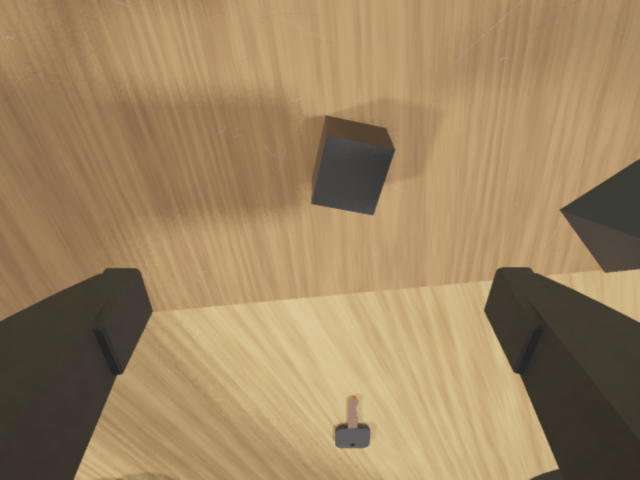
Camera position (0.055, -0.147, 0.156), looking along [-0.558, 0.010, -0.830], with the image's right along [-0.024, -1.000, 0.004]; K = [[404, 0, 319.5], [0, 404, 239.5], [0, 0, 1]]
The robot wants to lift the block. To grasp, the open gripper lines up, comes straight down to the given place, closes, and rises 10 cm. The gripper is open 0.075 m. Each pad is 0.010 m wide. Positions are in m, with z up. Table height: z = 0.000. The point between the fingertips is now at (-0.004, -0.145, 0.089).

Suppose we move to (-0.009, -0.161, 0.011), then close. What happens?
It's held firmly, and lifts cleanly.
